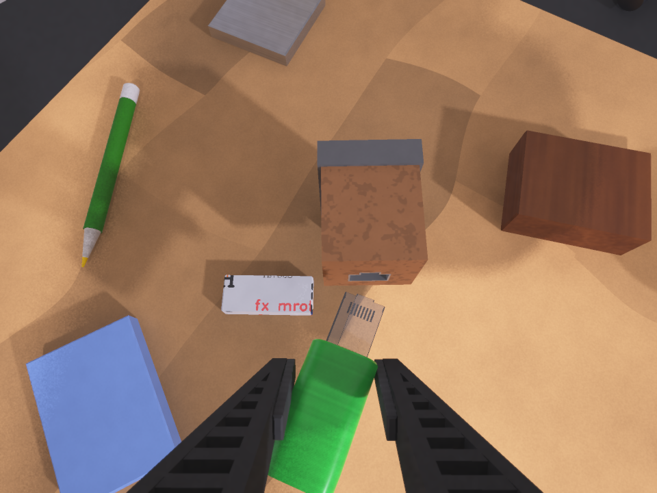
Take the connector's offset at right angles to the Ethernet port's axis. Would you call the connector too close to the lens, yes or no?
Yes
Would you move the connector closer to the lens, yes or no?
No
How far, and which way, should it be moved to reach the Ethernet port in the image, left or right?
1.6 mm right
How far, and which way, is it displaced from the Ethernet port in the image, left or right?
1.6 mm left
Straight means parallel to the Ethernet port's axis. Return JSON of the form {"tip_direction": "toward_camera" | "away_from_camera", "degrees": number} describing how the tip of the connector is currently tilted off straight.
{"tip_direction": "away_from_camera", "degrees": 5.5}
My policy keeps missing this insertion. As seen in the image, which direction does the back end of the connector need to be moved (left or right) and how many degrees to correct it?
Right, 21.9 degrees
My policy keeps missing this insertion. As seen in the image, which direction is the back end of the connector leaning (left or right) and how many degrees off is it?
Left, 21.9 degrees
